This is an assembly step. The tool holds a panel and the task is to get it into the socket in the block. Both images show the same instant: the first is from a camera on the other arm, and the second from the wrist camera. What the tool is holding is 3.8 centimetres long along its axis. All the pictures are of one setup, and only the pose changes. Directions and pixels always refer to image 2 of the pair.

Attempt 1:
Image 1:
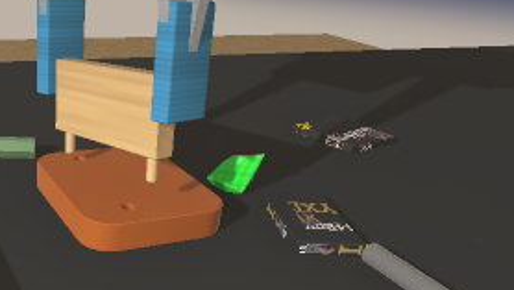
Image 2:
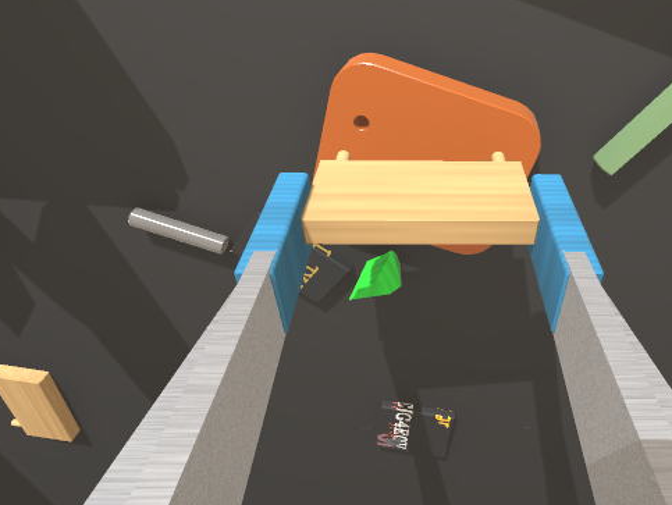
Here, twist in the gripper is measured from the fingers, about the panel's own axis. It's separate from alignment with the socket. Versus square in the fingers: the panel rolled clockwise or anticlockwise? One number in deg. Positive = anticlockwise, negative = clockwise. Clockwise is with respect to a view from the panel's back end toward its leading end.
0
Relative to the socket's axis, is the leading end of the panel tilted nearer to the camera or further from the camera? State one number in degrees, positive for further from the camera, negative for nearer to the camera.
-1
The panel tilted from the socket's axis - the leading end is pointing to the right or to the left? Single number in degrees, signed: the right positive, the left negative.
-7
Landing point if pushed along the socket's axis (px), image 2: x=423, y=145
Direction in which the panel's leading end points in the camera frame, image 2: [-0.01, -0.60, 0.80]

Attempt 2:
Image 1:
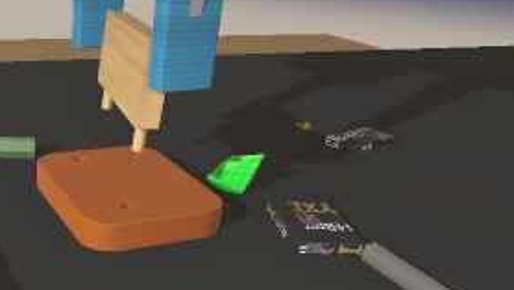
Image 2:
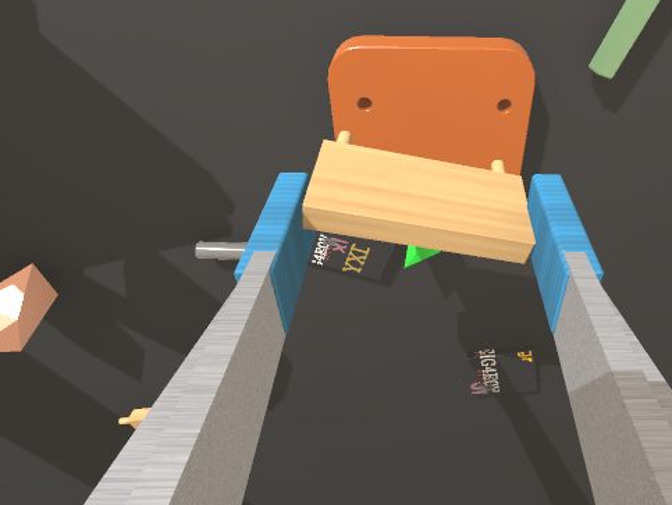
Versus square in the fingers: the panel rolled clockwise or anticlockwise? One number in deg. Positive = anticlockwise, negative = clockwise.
-11
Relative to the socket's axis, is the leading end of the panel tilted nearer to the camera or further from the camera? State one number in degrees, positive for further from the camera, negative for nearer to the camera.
-3
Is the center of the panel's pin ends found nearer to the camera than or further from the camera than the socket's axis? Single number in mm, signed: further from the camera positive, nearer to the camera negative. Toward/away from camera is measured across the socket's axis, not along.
+3.9
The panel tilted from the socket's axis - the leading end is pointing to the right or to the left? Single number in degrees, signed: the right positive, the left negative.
+1
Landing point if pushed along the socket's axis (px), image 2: x=423, y=115
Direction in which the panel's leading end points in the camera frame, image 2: [0.01, -0.67, 0.74]

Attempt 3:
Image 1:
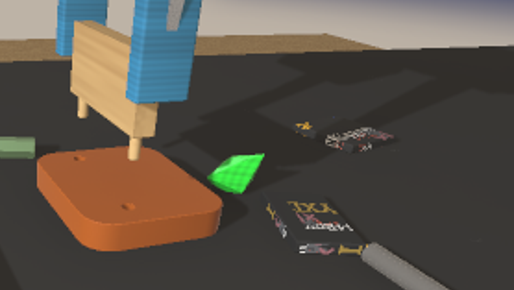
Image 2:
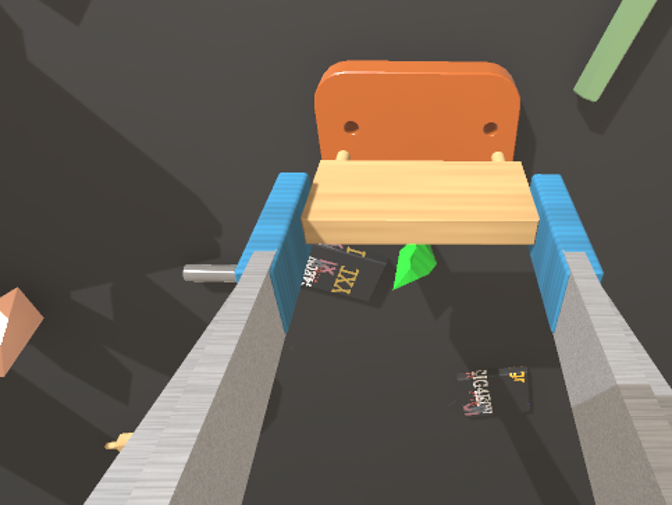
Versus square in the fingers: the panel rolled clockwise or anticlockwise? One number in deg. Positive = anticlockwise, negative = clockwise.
0
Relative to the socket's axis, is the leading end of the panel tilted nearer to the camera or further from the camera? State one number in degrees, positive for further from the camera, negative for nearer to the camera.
0
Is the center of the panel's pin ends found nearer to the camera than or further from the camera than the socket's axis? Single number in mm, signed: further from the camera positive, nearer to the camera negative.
0.0
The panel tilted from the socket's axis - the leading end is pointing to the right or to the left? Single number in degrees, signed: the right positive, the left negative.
0
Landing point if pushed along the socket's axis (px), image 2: x=421, y=128
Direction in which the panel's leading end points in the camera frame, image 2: [-0.01, -0.60, 0.80]

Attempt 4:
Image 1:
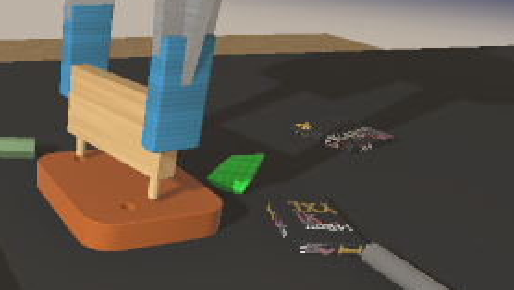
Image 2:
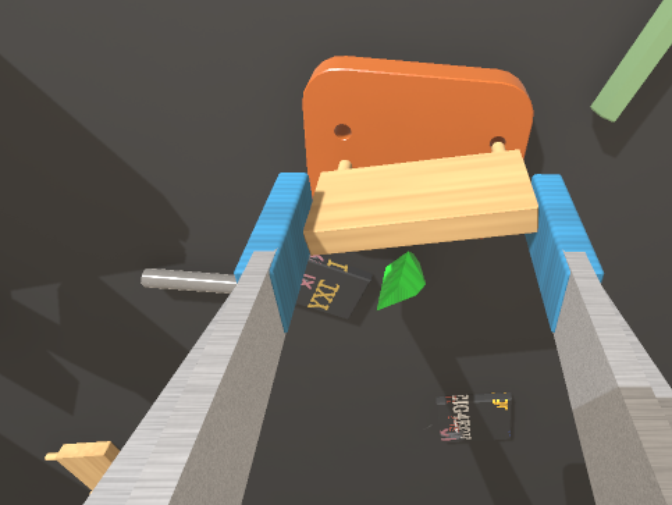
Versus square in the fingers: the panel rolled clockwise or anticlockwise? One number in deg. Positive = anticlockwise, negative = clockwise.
+8
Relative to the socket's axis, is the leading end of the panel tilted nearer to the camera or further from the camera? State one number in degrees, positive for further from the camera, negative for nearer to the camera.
0
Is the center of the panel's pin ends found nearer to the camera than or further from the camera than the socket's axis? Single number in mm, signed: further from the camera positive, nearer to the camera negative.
+5.3
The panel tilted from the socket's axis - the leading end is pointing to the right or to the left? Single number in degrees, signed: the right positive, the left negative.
0
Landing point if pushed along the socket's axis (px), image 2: x=421, y=153
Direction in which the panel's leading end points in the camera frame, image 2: [-0.01, -0.60, 0.80]

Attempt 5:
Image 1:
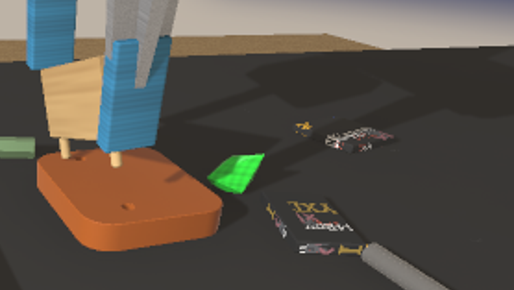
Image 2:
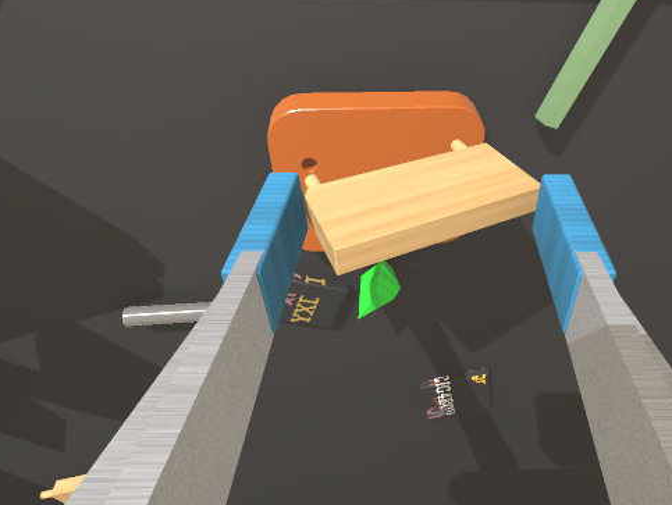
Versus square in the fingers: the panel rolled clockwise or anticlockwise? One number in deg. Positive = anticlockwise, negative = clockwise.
+1
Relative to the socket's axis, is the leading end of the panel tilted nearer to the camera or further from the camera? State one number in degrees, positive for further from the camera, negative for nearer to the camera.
+3
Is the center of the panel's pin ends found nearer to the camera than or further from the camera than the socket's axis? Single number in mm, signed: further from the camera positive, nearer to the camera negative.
-5.7
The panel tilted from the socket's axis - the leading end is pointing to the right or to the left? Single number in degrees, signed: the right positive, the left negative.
-18
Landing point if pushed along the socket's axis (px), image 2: x=385, y=146
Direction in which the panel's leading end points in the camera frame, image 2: [-0.46, -0.52, 0.72]
